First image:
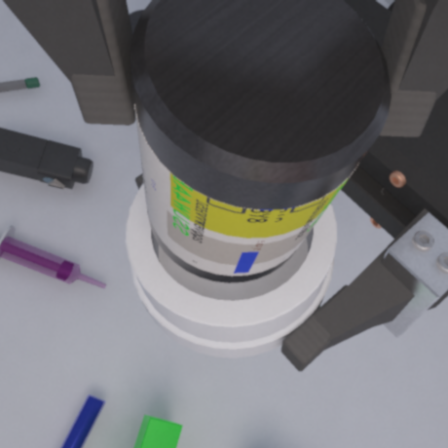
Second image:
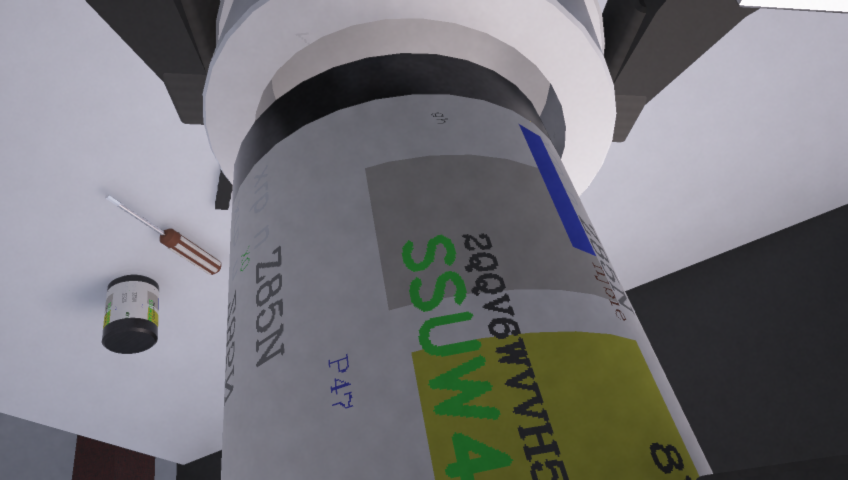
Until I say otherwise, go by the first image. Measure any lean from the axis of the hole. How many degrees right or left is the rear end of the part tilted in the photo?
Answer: 7.3° right.
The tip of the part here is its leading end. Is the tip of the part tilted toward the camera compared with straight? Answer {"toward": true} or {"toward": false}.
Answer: {"toward": false}
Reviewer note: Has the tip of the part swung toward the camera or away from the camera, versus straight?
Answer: The tip has swung 7.3° away from the camera.
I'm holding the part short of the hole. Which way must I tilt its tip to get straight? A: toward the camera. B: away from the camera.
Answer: A
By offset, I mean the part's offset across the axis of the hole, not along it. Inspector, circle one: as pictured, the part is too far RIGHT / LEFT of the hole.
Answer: Left
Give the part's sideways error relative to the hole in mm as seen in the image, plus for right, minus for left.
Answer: -0.9 mm
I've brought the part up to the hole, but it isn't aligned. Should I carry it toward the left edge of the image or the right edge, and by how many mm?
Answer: The right edge, 0.9 mm
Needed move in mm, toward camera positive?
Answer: 2.1 mm
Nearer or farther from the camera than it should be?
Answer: farther
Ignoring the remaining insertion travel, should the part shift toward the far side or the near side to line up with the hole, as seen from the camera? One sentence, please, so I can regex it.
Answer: It should shift toward the near side.
